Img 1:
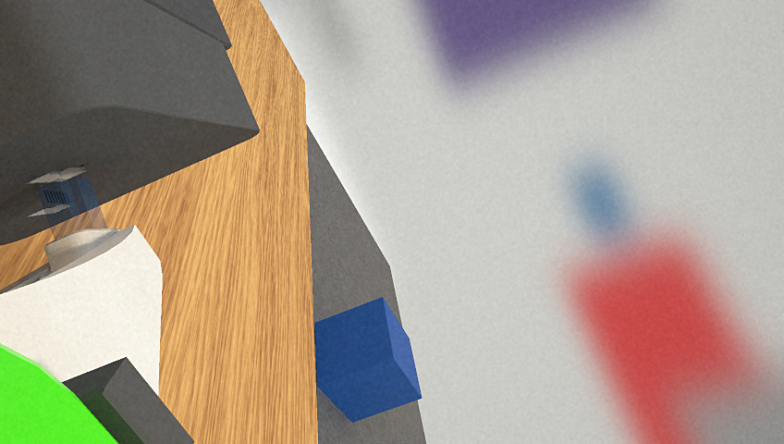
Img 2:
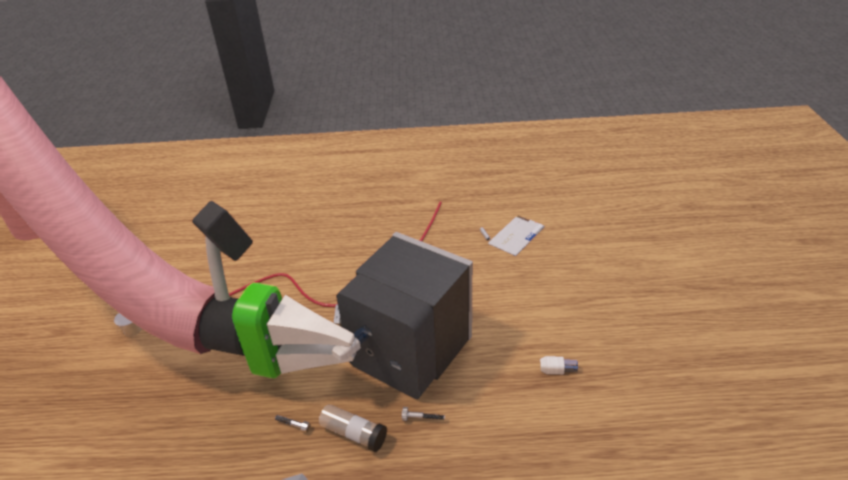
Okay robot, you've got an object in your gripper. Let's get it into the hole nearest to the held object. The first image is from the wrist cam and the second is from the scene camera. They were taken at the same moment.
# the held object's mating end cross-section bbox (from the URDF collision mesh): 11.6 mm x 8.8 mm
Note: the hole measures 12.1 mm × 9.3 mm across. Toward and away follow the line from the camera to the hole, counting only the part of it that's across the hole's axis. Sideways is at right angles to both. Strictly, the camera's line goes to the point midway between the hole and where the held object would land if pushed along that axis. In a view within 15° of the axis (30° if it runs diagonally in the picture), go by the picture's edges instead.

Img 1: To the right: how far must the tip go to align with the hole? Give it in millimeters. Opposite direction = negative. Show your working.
Tip at [64, 184], hole at [57, 176]
Gap along the axis ≈ 2.6 mm
Pushed straight in, it lands at [60, 175]
Its miss has a component of 3.1 px to the right
Scale that way ≈ 4.35 px/mm
Offset = 3.1 / 4.35 = 0.7 mm
Answer: -0.7
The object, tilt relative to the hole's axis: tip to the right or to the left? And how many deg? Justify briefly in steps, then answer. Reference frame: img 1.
Tip at [64, 184]
10 mm back along its center line: [77, 219]
If it were straight, that would be at [80, 219]
The difference has a component of 3.3 px to the left
At about 4.32 px/mm, that's 3.3 / 4.32 = 0.8 mm
Its tail end leans asin(0.8 / 10) = 5° that way, so its tip points to the right
Answer: Right, 5°
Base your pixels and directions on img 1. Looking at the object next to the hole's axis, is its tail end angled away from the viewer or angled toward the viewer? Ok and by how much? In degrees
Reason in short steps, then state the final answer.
Tip at [64, 184]
10 mm back along its center line: [77, 219]
If it were straight, that would be at [80, 219]
The difference has a component of 0.6 px toward the viewer
At about 0.54 px/mm, that's 0.6 / 0.54 = 1.1 mm
Its tail end leans asin(1.1 / 10) = 6° that way, so its tip points away from the viewer
Answer: Toward, 6°
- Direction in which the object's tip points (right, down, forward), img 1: [-0.37, -0.93, 0.05]
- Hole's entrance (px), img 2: [366, 331]
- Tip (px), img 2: [364, 332]
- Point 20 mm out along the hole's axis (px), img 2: [354, 343]
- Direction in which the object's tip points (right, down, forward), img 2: [0.65, -0.50, 0.57]
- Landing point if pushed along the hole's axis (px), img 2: [366, 330]
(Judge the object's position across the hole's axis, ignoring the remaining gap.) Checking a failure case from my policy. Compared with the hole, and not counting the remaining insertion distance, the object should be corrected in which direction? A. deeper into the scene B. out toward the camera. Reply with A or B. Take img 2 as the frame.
A
